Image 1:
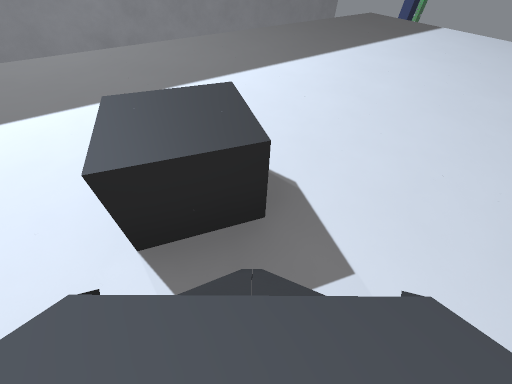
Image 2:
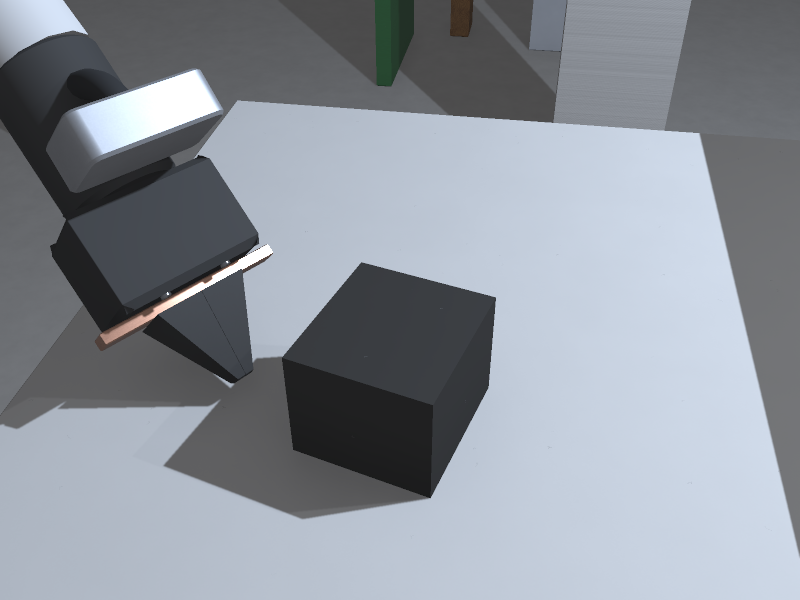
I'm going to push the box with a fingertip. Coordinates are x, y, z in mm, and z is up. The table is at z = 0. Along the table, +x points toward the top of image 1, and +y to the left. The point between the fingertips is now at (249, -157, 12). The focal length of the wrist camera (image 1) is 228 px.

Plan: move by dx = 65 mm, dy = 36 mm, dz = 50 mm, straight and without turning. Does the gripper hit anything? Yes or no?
Yes

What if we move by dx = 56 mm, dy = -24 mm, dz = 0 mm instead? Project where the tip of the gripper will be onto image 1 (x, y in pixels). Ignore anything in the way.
(290, 190)

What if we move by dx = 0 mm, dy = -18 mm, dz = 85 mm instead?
(351, 96)

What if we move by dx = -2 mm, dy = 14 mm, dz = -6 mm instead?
(222, 287)

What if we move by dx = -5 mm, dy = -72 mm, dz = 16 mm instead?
(435, 277)

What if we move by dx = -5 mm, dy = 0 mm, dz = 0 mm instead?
(251, 289)
